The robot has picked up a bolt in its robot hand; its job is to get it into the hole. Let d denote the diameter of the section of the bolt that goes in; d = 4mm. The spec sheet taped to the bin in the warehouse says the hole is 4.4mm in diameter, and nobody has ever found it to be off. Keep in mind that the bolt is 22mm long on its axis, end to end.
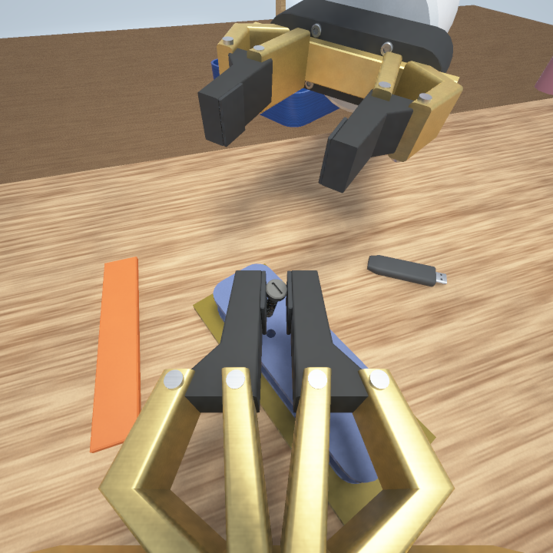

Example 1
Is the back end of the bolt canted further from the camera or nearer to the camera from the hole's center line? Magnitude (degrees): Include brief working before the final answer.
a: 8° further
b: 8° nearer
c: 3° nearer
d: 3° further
Tip at [268, 313]
20 mm back along its center line: [275, 291]
If it were straight, that would be at [266, 284]
The difference has a component of 6.8 px nearer to the camera
At about 2.33 px/mm, that's 6.8 / 2.33 = 2.9 mm
Its back end leans asin(2.9 / 20) = 8° that way, so its tip points further from the camera
=> b
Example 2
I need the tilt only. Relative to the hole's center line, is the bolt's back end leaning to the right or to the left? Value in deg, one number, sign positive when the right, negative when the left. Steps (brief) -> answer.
Tip at [268, 313]
20 mm back along its center line: [275, 291]
If it were straight, that would be at [266, 284]
The difference has a component of 8.8 px to the right
At about 2.87 px/mm, that's 8.8 / 2.87 = 3.1 mm
Its back end leans asin(3.1 / 20) = 9° that way, so its tip points to the left
=> 9
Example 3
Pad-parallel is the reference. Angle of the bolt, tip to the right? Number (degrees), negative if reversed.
-9
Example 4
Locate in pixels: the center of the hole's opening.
[270, 333]
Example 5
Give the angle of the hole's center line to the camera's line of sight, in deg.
26
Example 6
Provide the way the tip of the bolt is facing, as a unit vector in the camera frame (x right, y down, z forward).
[-0.16, 0.49, 0.86]
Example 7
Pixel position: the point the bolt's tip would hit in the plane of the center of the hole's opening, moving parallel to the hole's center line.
[269, 333]
